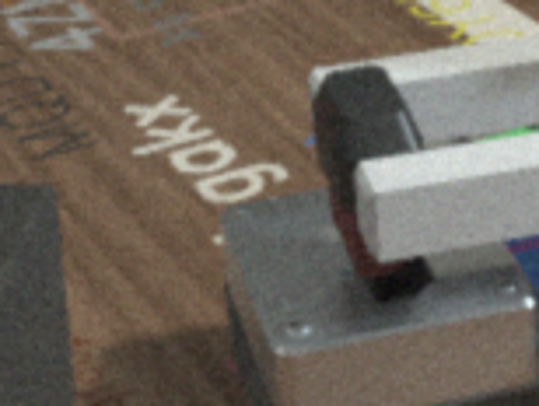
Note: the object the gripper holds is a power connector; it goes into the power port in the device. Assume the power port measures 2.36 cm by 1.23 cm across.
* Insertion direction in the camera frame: [0.05, 0.84, 0.54]
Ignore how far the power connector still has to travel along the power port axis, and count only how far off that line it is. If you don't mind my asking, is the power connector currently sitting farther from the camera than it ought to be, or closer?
closer
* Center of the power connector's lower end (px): (375, 242)
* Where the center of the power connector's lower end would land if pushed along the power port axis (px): (377, 271)
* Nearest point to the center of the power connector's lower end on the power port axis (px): (390, 235)
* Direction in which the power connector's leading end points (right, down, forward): [0.05, 0.84, 0.54]
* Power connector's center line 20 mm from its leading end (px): (368, 146)
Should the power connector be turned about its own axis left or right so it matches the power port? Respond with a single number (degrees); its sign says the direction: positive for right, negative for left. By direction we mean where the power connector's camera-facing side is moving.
1
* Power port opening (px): (392, 264)
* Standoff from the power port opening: 6.5 mm
